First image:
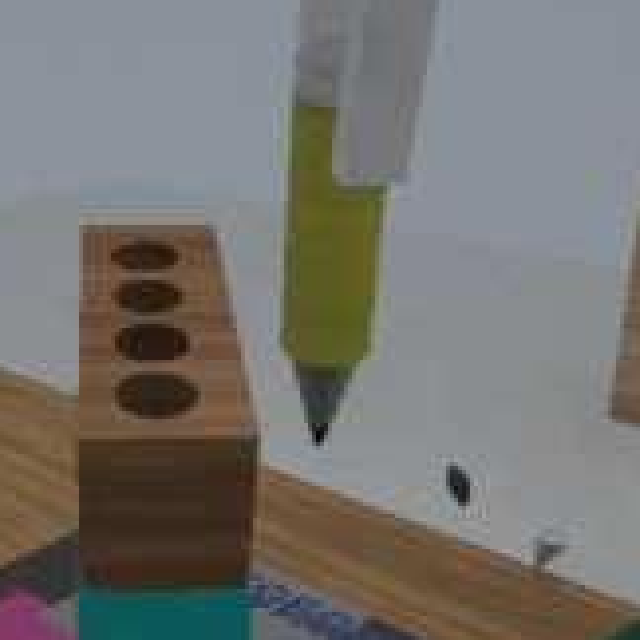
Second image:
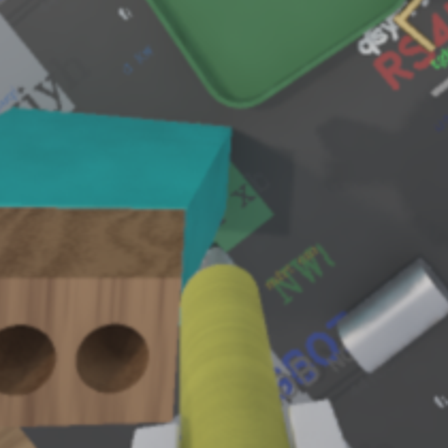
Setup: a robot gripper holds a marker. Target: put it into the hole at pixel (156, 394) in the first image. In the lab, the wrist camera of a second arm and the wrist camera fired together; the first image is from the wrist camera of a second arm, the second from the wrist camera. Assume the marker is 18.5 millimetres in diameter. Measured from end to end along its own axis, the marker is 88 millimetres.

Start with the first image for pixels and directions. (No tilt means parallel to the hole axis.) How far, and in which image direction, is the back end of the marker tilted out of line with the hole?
2° to the left
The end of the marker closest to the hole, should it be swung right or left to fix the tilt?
It should be swung left.
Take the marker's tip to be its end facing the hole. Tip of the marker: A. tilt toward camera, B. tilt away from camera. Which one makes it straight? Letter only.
A
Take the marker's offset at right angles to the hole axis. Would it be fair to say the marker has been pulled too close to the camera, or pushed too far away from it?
pulled
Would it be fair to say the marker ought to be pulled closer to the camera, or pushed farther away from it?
pushed
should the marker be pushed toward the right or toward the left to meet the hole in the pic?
toward the left
